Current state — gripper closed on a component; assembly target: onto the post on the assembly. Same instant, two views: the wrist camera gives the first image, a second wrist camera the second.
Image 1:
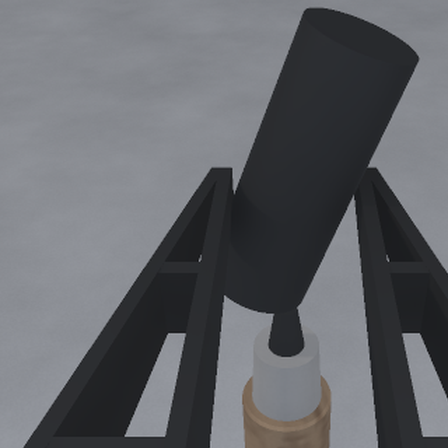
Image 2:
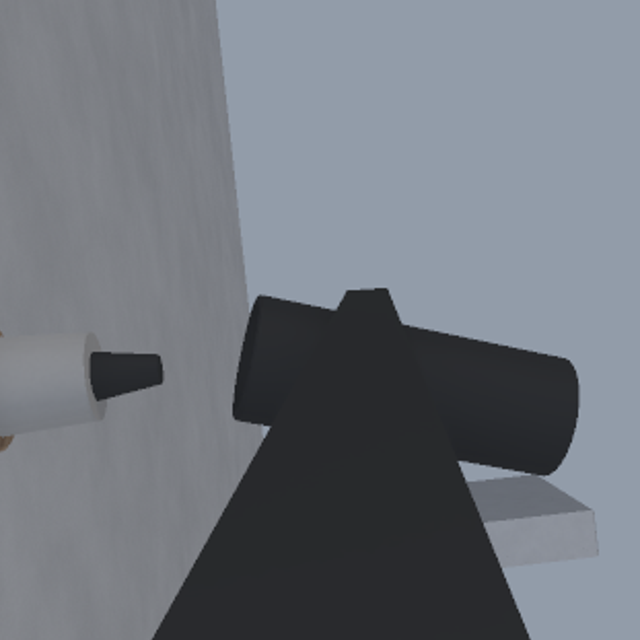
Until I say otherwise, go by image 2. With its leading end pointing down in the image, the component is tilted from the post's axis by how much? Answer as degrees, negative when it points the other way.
-17
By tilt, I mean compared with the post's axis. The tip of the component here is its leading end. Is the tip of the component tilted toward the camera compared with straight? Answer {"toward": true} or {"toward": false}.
{"toward": true}
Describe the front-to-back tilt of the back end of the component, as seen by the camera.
Leaning away from the camera
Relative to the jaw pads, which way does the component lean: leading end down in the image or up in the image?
Up
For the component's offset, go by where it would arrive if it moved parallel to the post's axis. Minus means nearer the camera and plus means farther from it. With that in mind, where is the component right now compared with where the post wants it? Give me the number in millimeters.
-9.7 mm
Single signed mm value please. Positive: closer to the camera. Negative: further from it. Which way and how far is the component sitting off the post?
9.7
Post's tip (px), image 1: [286, 308]
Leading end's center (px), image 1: [256, 278]
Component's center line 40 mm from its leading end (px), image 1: [340, 83]
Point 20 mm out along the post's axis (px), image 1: [285, 226]
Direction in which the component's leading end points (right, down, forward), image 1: [-0.35, 0.81, 0.48]
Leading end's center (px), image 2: [245, 356]
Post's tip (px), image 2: [160, 369]
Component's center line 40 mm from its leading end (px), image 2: [503, 407]
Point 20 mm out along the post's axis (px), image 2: [290, 355]
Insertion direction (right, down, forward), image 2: [-0.99, 0.11, -0.04]
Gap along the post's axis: 0.0141 m
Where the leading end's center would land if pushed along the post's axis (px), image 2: [148, 367]
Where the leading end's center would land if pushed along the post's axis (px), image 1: [258, 336]
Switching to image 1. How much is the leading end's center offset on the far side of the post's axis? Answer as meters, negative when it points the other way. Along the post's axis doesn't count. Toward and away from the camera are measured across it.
-0.0080
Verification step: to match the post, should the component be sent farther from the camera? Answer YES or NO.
YES
